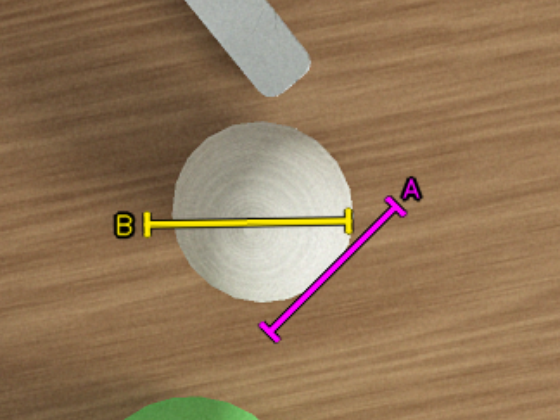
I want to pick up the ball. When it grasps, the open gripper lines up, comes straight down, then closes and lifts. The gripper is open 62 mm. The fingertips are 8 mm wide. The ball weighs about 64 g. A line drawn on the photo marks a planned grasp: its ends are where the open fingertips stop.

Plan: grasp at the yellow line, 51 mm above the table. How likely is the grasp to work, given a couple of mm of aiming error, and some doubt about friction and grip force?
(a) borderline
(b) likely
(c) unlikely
c
